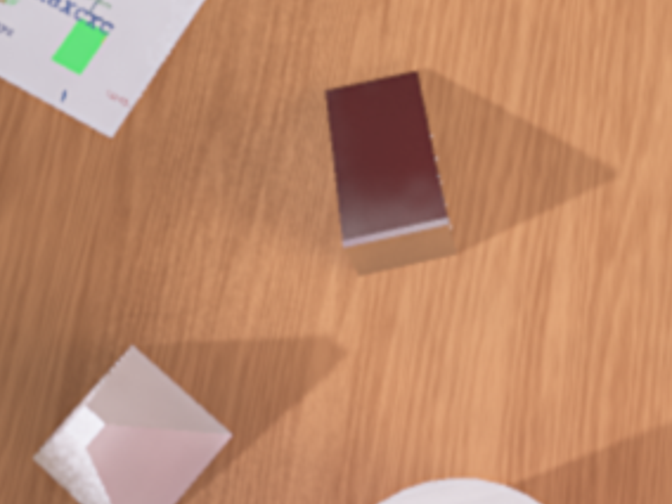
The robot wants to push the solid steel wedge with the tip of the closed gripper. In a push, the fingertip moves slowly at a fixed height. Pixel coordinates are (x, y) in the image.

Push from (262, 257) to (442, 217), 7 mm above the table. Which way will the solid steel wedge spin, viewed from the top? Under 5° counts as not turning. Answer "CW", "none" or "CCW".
CCW
